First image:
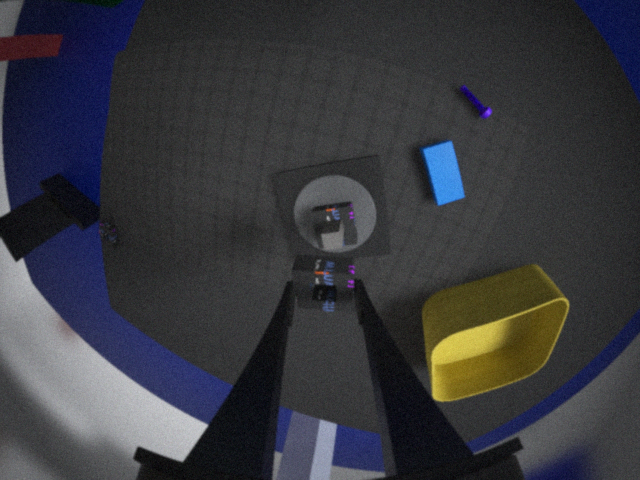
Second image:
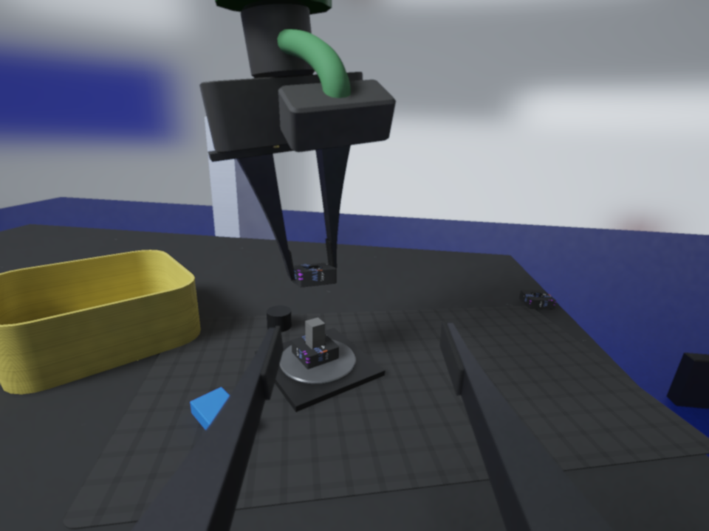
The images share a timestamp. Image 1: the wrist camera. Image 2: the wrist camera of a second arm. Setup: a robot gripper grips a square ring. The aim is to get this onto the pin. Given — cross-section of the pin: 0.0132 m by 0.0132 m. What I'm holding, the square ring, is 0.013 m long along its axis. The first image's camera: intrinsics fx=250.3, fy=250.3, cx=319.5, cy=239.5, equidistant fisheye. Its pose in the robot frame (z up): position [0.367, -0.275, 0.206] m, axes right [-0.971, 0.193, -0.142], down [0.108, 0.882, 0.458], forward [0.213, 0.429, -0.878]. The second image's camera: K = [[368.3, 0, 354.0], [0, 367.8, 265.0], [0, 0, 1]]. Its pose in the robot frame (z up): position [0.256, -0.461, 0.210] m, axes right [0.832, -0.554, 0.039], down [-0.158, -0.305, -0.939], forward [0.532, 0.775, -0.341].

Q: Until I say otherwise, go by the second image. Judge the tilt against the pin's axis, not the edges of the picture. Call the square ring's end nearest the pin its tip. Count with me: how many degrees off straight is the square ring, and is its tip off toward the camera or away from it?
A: 10 degrees, toward the camera.
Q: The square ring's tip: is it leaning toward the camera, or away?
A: toward
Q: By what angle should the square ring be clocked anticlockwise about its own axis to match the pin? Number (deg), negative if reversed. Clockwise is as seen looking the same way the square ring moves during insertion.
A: 10
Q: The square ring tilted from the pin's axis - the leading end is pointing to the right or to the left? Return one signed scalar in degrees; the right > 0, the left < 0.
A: 2
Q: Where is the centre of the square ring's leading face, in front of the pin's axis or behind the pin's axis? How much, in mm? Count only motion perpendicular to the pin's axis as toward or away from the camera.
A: Behind, 4 mm
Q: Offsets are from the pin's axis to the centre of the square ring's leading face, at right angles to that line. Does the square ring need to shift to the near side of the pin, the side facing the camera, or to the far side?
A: near
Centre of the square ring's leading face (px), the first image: (326, 276)
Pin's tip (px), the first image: (331, 241)
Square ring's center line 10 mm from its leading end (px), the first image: (324, 289)
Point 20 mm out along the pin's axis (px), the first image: (328, 255)
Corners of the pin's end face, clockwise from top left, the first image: (321, 234), (338, 232), (342, 248), (324, 250)
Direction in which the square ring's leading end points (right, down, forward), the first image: [0.16, -0.60, 0.78]
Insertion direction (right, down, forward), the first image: [0.14, -0.46, 0.88]
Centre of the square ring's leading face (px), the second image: (312, 281)
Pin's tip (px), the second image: (315, 322)
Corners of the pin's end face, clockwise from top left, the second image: (305, 320), (317, 317), (325, 323), (312, 327)
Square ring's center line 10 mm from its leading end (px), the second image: (312, 270)
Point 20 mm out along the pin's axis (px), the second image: (315, 302)
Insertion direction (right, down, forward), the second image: [-0.04, 0.94, 0.34]
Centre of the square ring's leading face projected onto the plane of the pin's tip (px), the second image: (312, 320)
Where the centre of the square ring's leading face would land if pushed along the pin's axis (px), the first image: (332, 246)
